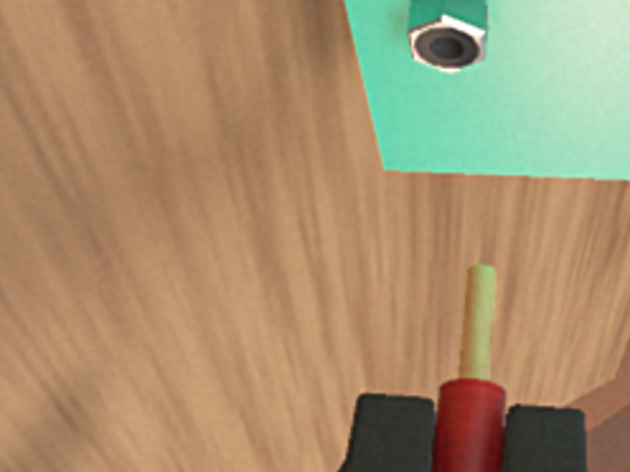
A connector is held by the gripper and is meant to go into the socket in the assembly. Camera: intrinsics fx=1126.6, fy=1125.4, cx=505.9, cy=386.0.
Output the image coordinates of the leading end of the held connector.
(482,268)
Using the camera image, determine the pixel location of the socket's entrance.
(446,48)
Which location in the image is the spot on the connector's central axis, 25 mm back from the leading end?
(468,444)
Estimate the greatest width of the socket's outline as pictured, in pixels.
36 px
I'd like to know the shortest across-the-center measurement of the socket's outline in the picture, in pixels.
23 px
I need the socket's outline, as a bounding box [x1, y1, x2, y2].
[428, 36, 464, 59]
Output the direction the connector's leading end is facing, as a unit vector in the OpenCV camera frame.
[0.06, -0.91, 0.41]
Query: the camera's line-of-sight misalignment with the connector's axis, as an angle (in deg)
60°
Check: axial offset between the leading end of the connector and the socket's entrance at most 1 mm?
No
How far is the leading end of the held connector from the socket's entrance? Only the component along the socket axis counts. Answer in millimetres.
16.8 mm
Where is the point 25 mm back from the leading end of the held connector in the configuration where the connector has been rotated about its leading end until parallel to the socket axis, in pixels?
(468,447)
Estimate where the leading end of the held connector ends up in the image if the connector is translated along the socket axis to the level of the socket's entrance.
(490,159)
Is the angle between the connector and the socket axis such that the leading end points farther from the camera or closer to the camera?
Farther
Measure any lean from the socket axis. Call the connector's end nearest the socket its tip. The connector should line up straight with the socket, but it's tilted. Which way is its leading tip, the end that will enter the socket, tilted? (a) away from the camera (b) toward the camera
a
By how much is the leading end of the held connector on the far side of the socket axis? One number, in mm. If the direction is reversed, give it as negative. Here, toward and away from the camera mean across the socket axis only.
+23.1
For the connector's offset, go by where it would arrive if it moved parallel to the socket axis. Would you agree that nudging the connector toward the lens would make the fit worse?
No
